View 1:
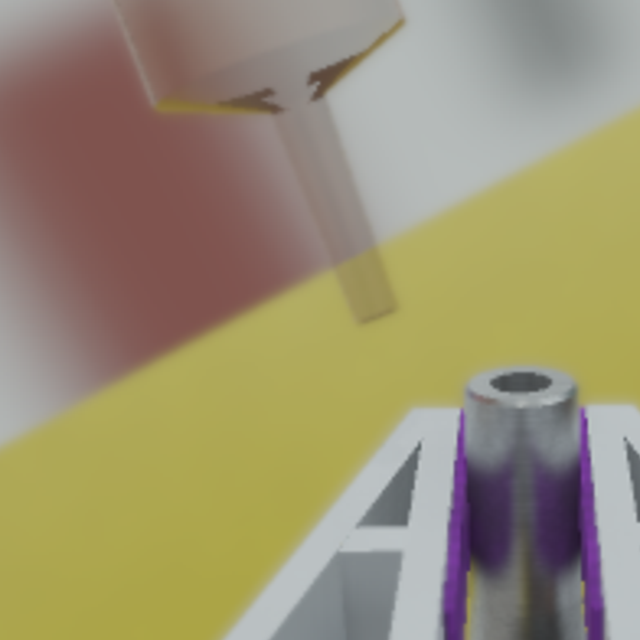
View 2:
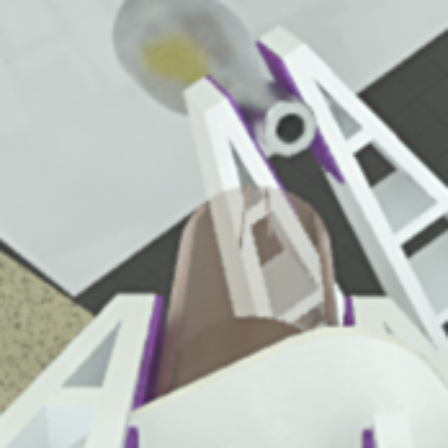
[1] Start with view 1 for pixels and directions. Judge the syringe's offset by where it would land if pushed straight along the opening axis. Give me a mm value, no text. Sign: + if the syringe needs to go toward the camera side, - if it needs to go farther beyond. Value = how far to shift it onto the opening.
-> -1.9

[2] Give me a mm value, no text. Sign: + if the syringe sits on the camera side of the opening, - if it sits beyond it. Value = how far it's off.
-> 1.9

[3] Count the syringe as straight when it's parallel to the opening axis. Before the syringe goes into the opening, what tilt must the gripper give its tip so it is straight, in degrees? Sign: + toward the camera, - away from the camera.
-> -11°

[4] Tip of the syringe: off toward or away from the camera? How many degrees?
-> Toward, 11°

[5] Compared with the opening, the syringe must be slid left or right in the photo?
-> Right

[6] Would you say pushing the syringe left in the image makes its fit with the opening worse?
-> Yes

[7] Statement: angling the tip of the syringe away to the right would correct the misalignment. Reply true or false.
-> false

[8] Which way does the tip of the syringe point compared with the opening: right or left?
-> Right
